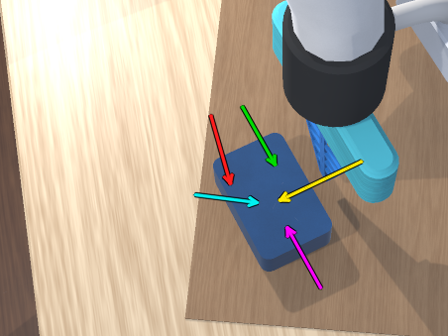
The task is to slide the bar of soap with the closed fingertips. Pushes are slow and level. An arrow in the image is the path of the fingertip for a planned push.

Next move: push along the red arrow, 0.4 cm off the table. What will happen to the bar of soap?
It slides, and turns counterclockwise by about 15° (seen from above).
